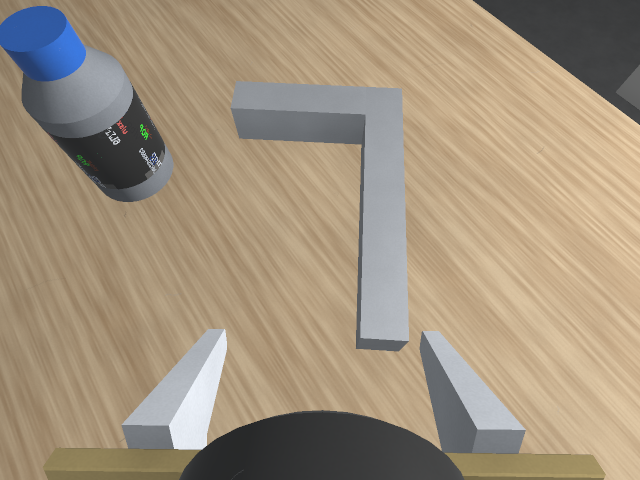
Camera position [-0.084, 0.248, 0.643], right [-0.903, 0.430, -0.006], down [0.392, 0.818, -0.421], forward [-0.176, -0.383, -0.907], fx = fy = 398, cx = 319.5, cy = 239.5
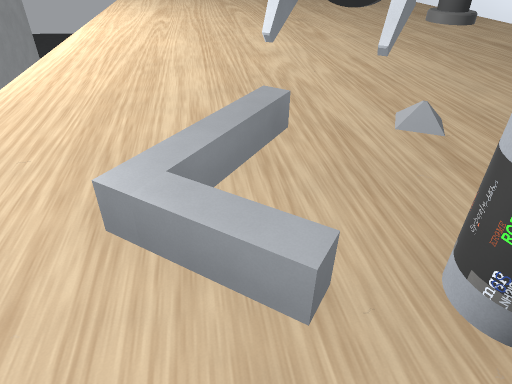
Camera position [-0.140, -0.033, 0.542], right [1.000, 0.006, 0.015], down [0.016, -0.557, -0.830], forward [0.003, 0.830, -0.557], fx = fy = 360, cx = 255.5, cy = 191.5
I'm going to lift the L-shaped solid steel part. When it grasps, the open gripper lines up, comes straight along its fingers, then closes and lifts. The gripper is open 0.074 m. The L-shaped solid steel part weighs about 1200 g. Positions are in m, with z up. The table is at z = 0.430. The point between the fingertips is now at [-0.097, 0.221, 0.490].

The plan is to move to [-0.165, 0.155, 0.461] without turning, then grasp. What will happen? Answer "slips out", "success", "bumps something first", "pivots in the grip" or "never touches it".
slips out

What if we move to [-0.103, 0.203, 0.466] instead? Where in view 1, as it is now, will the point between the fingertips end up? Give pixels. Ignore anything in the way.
[317, 307]

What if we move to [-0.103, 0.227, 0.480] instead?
[342, 349]

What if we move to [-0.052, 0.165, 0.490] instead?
[167, 261]
